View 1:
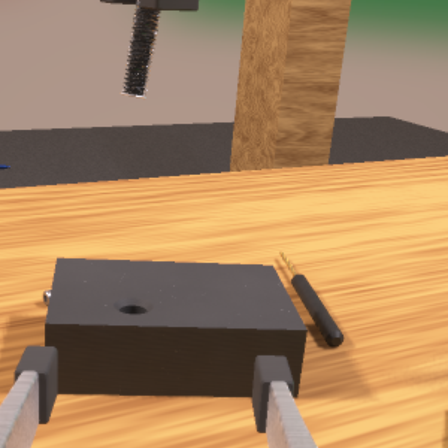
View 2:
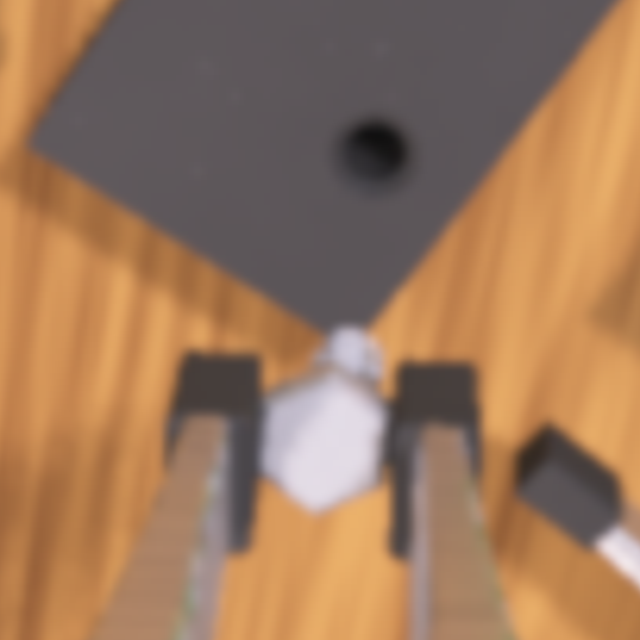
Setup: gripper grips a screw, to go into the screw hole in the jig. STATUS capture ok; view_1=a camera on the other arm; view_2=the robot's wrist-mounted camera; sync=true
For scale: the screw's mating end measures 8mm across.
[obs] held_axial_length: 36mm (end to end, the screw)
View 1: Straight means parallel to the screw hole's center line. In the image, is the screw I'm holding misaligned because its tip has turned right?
No
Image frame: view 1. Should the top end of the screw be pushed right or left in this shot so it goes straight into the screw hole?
Left.
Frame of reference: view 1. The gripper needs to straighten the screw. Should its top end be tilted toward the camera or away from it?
toward
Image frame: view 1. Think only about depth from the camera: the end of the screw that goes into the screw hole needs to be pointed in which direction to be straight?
Away from the camera
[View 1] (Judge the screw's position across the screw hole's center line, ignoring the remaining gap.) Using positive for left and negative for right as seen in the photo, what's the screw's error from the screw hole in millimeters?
+3.1 mm
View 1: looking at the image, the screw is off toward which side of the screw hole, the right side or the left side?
the left side
